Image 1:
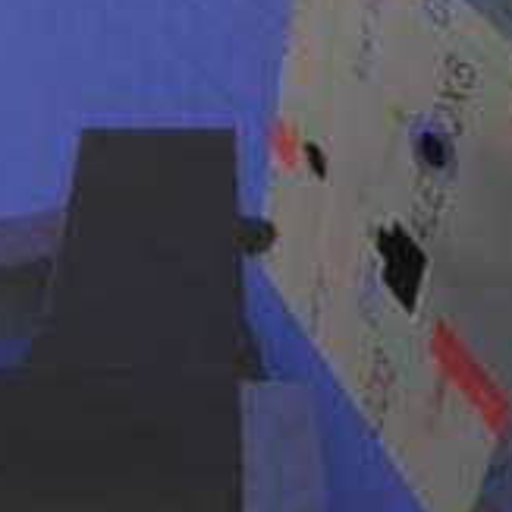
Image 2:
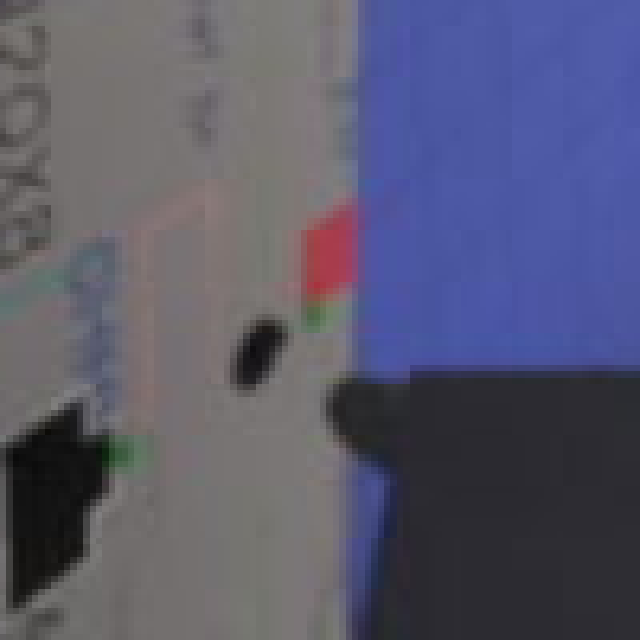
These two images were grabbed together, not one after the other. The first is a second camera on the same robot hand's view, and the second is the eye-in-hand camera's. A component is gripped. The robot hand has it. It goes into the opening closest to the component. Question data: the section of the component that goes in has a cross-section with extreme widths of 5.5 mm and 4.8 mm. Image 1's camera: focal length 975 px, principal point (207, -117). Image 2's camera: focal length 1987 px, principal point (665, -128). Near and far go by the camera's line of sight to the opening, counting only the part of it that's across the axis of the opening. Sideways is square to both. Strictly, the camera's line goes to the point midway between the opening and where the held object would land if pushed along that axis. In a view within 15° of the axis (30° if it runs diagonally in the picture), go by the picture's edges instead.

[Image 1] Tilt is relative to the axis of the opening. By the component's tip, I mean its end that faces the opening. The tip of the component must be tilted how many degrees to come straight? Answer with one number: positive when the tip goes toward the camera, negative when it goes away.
+15°
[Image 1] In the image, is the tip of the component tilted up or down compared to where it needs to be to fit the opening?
down
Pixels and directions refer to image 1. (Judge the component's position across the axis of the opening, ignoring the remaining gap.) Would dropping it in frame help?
No
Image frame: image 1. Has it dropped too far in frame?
Yes
